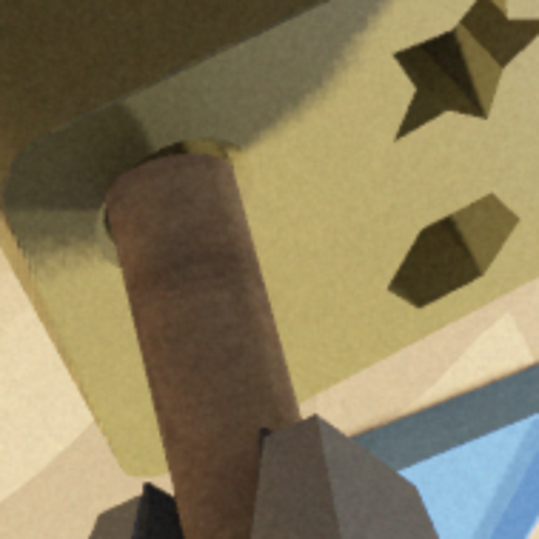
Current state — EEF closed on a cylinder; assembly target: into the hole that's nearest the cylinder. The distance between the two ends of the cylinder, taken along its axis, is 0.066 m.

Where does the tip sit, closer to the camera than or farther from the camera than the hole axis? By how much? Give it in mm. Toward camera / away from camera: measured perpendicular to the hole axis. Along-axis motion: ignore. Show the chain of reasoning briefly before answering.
Tip at (170, 189), hole at (176, 207)
Gap along the axis ≈ 3.8 mm
Pushed straight in, it lands at (154, 166)
Its miss has a component of 45.8 px closer to the camera
Scale that way ≈ 5.79 px/mm
Offset = 45.8 / 5.79 = 7.9 mm
Answer: Closer, 7.9 mm

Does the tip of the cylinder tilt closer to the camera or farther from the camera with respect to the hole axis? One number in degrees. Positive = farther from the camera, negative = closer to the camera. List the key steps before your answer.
If it were straight, the cylinder would be seen about 51° from end-on
It's seen about 62° from end-on
Its rear end leans 62 - 51 = 11° farther from the camera, so its tip points closer to the camera
Answer: -11

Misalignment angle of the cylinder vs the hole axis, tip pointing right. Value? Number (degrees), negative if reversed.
17
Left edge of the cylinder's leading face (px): (108, 210)
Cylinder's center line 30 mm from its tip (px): (237, 452)
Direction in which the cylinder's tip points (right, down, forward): [-0.24, -0.93, 0.28]
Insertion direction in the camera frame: [-0.47, -0.75, 0.47]
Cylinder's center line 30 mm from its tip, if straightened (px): (308, 396)
